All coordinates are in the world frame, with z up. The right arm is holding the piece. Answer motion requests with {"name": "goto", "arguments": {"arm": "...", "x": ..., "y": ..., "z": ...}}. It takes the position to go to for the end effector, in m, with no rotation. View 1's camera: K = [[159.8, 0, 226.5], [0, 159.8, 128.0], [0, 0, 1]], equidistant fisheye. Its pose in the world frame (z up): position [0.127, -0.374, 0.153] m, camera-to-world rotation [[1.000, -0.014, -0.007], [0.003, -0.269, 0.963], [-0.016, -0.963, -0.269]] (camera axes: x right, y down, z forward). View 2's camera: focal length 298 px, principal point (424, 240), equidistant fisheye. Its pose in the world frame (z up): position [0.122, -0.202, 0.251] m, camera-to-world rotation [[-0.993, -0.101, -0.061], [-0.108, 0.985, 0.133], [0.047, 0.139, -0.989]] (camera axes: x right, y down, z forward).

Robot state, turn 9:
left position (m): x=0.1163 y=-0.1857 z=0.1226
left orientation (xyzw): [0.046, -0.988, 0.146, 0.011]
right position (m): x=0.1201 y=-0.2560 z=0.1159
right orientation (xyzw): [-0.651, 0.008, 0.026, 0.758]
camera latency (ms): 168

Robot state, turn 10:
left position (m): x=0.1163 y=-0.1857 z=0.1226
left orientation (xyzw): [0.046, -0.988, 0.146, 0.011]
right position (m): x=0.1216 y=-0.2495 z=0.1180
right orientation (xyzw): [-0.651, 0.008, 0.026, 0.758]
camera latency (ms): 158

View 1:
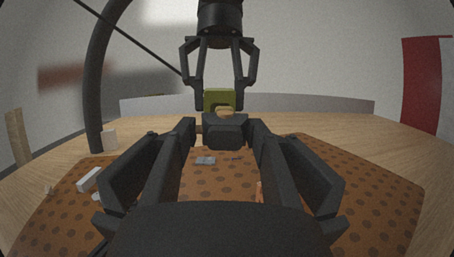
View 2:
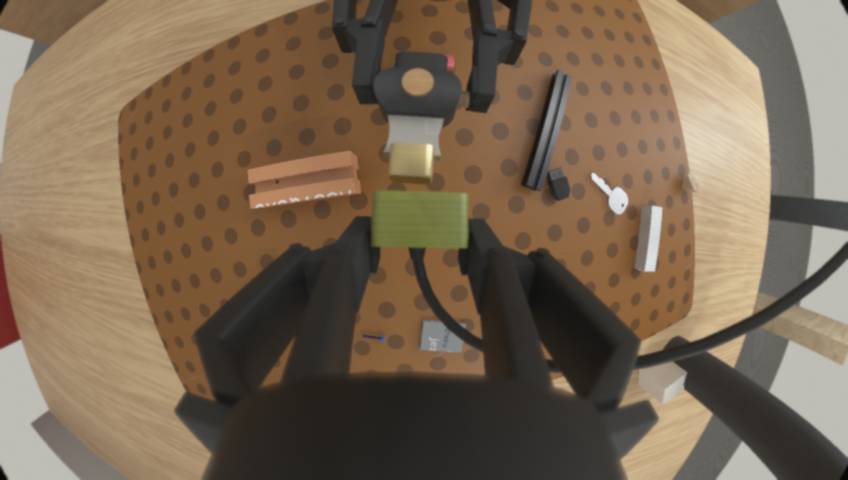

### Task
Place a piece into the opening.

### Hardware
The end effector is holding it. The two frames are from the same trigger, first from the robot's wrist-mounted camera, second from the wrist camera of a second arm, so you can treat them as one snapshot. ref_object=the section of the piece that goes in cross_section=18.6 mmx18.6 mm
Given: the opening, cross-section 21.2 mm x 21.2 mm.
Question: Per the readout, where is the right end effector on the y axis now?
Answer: -0.2495 m

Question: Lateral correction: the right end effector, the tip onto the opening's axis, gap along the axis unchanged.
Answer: {"name": "goto", "arguments": {"arm": "right", "x": 0.1180, "y": -0.2497, "z": 0.1173}}

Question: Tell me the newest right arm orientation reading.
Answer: [-0.651, 0.008, 0.026, 0.758]
